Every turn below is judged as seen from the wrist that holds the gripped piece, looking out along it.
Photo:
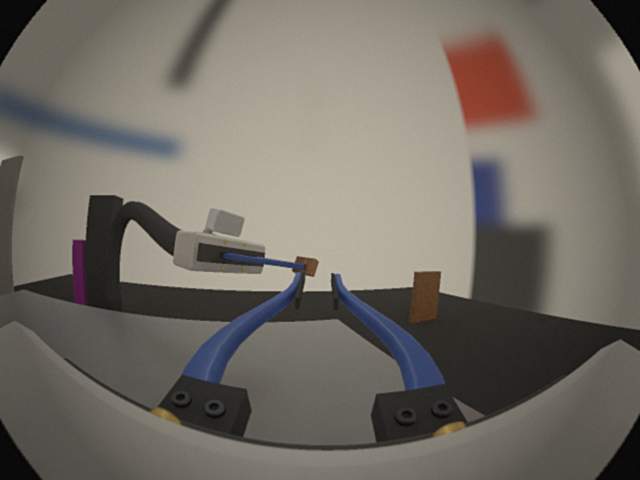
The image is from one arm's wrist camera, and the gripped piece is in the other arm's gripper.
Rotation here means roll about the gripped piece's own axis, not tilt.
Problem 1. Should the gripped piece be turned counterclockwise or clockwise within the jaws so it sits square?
Clockwise

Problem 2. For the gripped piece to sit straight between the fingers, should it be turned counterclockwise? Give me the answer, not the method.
No
